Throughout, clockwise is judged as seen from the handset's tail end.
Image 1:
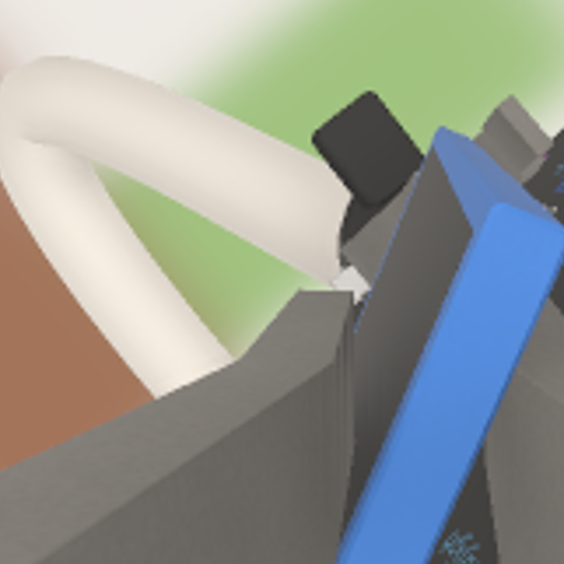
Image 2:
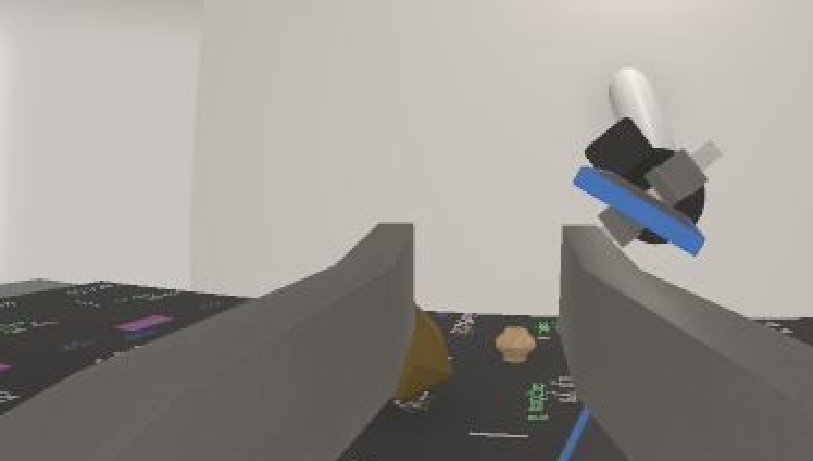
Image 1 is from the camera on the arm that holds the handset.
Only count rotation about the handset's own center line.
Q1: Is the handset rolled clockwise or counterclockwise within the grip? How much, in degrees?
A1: clockwise, 21.7 deg
